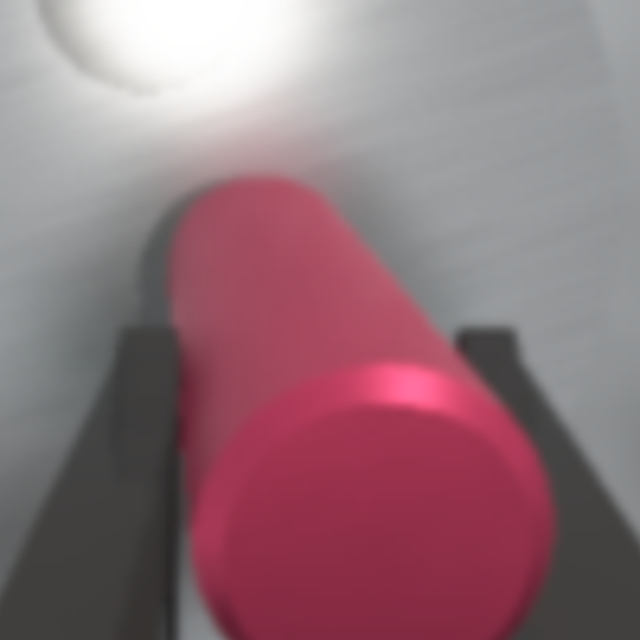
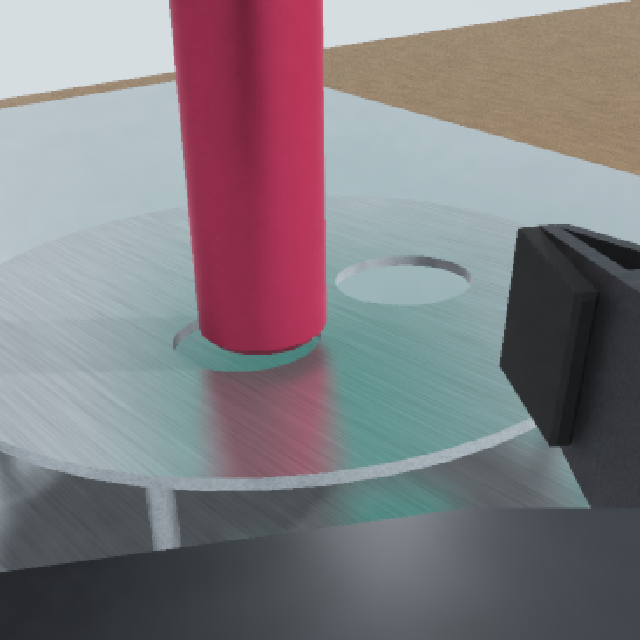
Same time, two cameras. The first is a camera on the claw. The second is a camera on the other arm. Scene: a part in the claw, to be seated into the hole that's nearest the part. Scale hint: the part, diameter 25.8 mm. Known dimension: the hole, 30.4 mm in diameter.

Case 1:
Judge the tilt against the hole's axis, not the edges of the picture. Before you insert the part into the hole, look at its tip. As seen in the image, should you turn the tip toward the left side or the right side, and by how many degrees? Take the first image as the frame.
The right side, 2 degrees
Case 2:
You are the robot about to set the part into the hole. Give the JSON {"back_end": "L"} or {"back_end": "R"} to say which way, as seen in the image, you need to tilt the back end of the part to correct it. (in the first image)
{"back_end": "L"}
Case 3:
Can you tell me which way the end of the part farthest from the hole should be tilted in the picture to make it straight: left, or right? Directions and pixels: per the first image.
Left
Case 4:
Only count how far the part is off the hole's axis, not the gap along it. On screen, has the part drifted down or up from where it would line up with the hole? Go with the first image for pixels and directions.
Up
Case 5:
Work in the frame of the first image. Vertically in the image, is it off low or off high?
High
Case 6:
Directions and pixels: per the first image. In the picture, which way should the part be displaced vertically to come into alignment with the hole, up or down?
Down
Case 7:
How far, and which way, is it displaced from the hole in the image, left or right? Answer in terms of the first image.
2 mm right
